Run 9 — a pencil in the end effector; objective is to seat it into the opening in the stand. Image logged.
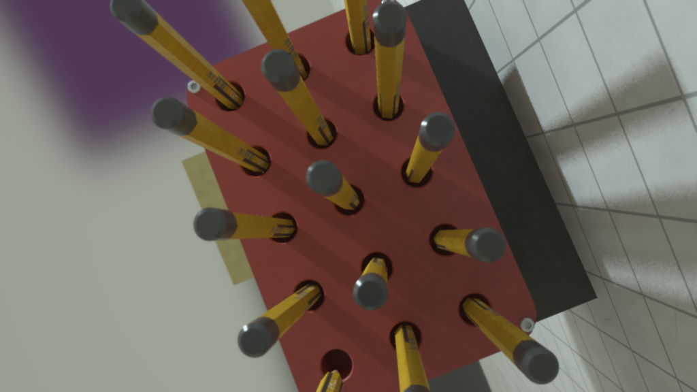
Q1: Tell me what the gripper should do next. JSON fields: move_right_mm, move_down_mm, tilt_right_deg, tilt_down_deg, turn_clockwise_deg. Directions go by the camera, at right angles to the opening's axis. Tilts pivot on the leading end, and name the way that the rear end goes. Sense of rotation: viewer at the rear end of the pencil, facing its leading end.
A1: {"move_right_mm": -0.8, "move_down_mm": 0.1, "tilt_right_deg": 0, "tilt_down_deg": 0, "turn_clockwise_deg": 0}

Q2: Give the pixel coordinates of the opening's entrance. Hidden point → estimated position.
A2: (336, 365)

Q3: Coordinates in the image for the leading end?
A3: (336, 370)

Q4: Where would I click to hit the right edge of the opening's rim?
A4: (352, 365)

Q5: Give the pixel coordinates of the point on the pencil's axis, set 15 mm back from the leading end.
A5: (332, 382)

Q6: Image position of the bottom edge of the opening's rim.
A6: (336, 381)

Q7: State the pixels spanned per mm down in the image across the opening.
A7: 2.7

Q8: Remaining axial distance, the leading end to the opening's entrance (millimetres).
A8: Unclear from nearly end-on: probably 0 to 21 mm. A side view would settle it.

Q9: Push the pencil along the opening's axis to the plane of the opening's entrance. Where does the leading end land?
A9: (338, 365)
